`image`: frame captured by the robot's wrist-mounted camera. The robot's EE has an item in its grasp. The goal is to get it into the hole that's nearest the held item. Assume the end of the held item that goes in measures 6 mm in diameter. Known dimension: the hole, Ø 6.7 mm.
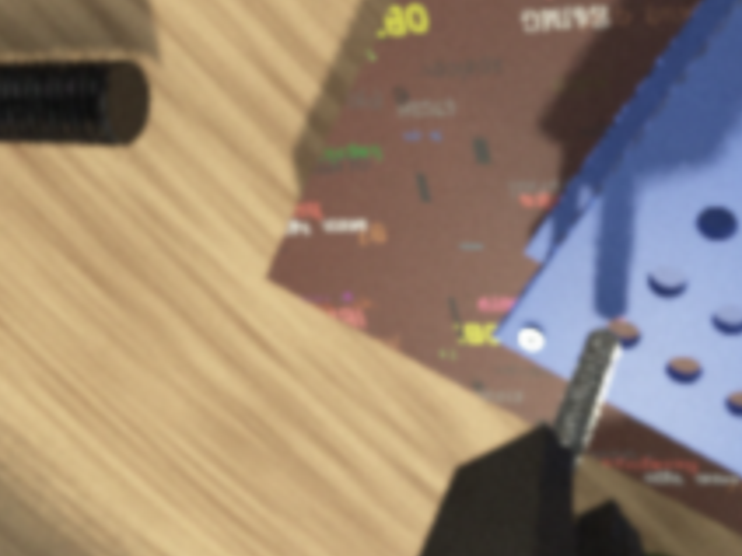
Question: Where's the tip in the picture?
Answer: (603, 340)

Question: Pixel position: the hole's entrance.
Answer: (622, 335)

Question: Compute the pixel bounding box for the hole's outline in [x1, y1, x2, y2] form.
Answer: [602, 319, 641, 350]

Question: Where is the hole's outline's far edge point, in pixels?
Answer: (618, 349)

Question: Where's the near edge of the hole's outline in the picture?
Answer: (625, 320)

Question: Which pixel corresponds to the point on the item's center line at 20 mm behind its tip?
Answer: (573, 421)

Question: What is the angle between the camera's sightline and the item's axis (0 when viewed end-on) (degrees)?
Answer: 42 degrees

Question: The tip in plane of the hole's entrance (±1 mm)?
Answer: No

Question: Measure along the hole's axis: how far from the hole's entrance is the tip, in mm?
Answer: 3.9 mm

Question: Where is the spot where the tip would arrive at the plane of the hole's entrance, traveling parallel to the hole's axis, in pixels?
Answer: (607, 325)

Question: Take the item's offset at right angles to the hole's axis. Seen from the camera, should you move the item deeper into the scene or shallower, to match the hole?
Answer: Deeper

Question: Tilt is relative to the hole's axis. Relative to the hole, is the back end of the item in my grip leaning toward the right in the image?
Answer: No
